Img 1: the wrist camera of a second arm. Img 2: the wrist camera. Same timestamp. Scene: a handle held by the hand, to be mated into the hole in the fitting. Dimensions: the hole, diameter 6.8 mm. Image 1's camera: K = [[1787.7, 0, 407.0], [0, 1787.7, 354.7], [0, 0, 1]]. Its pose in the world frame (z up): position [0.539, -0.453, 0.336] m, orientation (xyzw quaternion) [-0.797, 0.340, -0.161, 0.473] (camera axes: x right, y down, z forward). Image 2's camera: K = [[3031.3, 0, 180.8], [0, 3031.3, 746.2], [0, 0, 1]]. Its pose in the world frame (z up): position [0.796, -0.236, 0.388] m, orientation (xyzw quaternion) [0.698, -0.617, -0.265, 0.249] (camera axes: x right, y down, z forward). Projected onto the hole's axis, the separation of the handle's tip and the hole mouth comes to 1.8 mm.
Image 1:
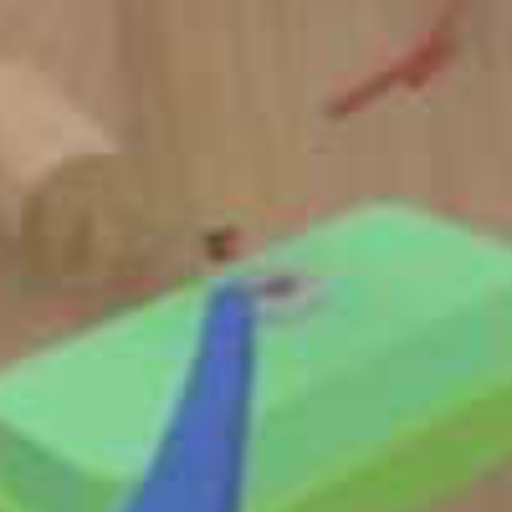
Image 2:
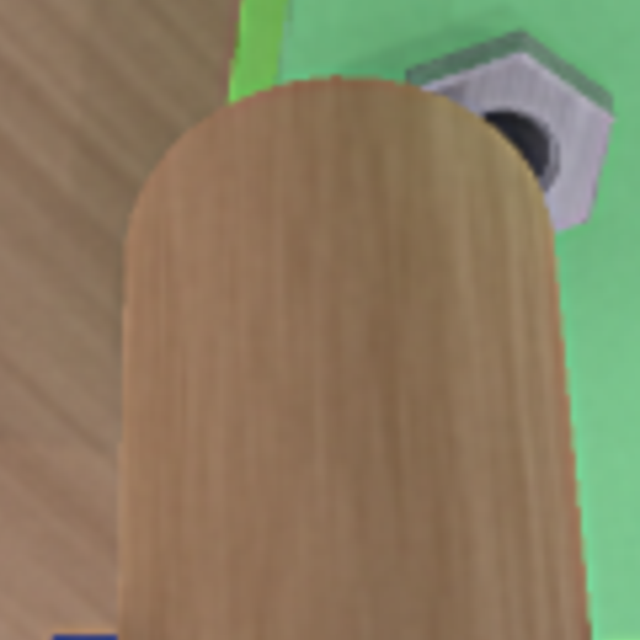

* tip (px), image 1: [223, 255]
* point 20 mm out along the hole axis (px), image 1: [260, 166]
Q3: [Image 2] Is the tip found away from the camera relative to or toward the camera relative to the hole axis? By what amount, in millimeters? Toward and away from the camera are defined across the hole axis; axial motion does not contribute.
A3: 0.6 mm toward
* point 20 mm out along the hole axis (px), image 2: [504, 329]
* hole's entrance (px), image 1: [274, 284]
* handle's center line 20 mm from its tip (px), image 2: [342, 338]
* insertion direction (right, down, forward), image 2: [0.06, -0.67, 0.74]
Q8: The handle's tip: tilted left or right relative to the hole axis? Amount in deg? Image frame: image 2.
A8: 3 degrees left
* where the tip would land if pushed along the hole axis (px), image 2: [336, 153]
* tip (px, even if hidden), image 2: [335, 167]
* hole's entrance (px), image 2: [500, 160]
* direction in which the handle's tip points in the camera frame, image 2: [0.02, -0.68, 0.74]
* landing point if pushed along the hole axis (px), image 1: [224, 266]
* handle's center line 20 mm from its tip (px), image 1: [211, 140]
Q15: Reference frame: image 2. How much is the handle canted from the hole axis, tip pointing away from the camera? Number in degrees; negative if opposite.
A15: 0
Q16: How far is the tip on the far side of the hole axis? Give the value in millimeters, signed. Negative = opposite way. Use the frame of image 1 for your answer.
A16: 8.3
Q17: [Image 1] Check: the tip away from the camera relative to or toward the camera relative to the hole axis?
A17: away
